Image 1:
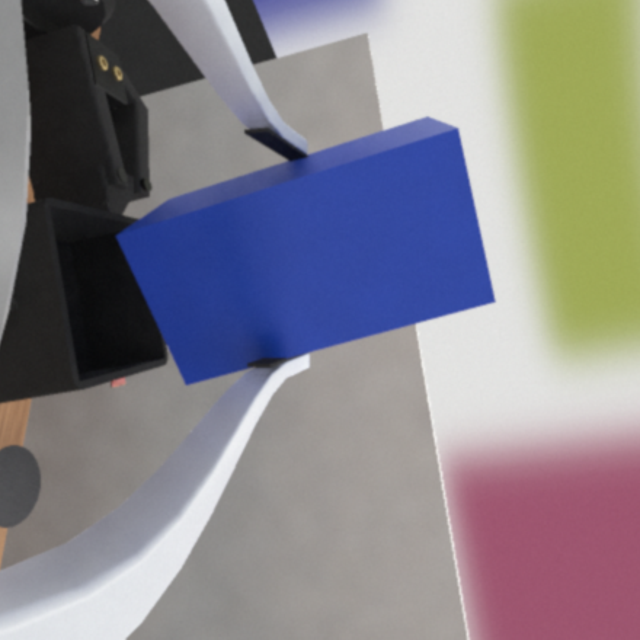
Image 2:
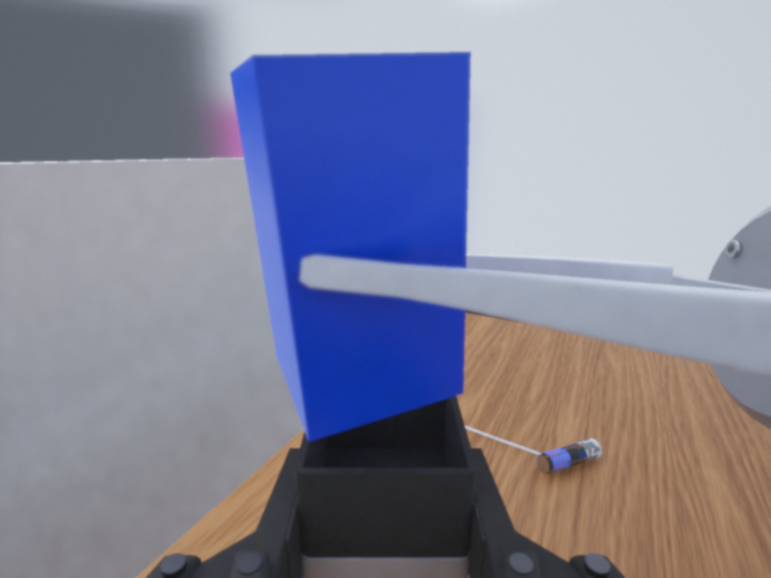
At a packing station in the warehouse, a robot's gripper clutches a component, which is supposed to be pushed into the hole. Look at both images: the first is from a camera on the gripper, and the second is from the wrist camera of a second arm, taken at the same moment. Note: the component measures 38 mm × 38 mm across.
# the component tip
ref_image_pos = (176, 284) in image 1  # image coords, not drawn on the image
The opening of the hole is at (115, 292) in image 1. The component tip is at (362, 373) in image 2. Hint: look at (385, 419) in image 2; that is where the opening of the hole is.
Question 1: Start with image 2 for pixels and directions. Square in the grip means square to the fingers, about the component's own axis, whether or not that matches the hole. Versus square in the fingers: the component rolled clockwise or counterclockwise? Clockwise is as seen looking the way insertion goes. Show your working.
Across its leading end, its midline runs from (290, 393) to (426, 356)
Square in the fingers, that would run from (289, 377) to (434, 369)
So it's rolled about 21° counterclockwise
Answer: Counterclockwise
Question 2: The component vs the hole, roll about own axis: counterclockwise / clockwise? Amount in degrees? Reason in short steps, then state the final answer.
Across its leading end, its midline runs from (290, 393) to (426, 356)
Matched to the hole, that would run from (290, 377) to (434, 370)
So it's rolled about 23° counterclockwise
Answer: 23° counterclockwise
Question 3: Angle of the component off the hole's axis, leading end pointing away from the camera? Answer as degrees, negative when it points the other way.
5
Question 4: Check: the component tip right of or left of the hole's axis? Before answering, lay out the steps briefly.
Leading end at (362, 373), hole at (385, 419)
Gap along the axis ≈ 13.6 mm
Pushed straight in, it lands at (363, 418)
Its miss has a component of 22.3 px left
Scale that way ≈ 3.69 px/mm
Offset = 22.3 / 3.69 = 6.0 mm
Answer: Left
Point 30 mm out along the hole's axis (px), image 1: (227, 269)
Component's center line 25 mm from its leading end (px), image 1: (268, 257)
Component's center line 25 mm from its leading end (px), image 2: (355, 285)
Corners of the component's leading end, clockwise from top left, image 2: (276, 357), (398, 327), (463, 393), (308, 441)
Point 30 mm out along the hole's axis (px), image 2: (385, 316)
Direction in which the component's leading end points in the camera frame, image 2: [0.05, 0.92, 0.39]
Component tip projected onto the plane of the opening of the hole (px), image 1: (129, 294)
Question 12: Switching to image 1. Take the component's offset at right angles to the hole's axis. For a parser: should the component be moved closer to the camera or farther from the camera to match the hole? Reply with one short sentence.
It should be moved closer to the camera.
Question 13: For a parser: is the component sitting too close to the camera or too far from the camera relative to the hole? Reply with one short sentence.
It is too far from the camera.
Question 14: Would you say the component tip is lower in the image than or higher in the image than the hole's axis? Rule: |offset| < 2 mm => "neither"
neither
